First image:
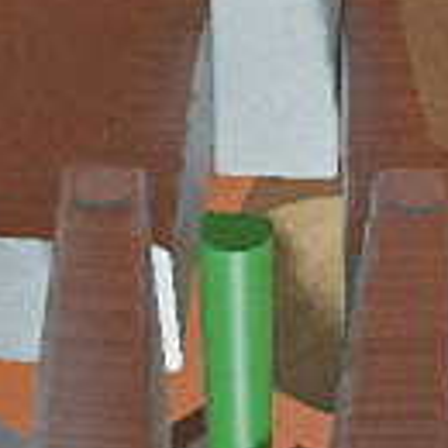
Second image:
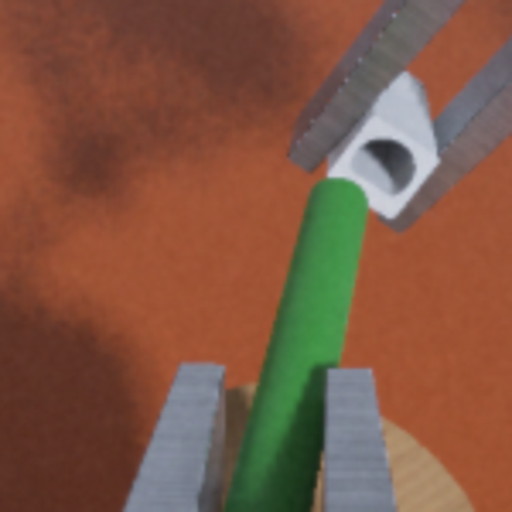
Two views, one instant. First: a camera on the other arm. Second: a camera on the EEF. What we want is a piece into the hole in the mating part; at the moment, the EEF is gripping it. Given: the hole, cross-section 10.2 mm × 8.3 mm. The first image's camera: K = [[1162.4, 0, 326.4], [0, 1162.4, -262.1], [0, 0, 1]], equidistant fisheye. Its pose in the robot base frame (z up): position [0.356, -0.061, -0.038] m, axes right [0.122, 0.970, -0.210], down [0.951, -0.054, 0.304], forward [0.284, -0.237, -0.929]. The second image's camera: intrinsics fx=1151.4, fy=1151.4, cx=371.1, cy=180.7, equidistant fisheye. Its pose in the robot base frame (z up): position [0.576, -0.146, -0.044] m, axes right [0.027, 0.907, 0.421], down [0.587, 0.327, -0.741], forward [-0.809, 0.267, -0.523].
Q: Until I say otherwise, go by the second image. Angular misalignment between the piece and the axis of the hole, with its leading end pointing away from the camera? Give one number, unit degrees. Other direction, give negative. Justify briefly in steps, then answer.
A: Leading end at (338, 202)
50 mm back along its center line: (283, 444)
If it were straight, that would be at (336, 404)
The difference has a component of 42.6 px further from the camera
At about 7.45 px/mm, that's 42.6 / 7.45 = 5.7 mm
Its back end leans asin(5.7 / 50) = 7° that way, so its leading end points nearer to the camera
Answer: -7
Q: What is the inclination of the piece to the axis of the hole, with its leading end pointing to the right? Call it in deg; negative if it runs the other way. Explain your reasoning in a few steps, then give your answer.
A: Leading end at (338, 202)
50 mm back along its center line: (283, 444)
If it were straight, that would be at (336, 404)
The difference has a component of 56.5 px to the left
At about 9.29 px/mm, that's 56.5 / 9.29 = 6.1 mm
Its back end leans asin(6.1 / 50) = 7° that way, so its leading end points to the right
Answer: +7
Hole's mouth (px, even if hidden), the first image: (279, 148)
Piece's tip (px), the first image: (234, 225)
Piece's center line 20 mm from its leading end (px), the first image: (236, 340)
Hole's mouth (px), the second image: (382, 168)
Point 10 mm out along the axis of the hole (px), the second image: (385, 195)
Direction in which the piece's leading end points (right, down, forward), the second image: [0.10, -0.51, 0.85]
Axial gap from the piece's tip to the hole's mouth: 12.5 mm
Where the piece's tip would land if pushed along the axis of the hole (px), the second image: (338, 167)
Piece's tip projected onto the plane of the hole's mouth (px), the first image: (231, 131)
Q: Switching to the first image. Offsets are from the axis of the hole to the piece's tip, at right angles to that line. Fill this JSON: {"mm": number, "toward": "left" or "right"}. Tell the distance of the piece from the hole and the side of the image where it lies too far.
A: {"mm": 5.3, "toward": "left"}
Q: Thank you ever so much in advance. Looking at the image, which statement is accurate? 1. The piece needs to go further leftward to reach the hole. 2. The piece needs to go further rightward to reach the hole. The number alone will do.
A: 2
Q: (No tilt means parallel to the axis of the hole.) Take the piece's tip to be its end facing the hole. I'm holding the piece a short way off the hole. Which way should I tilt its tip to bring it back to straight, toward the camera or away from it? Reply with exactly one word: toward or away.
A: away
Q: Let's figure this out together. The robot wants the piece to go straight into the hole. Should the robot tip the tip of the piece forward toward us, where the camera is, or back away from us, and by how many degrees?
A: Back away from us, 10 degrees.
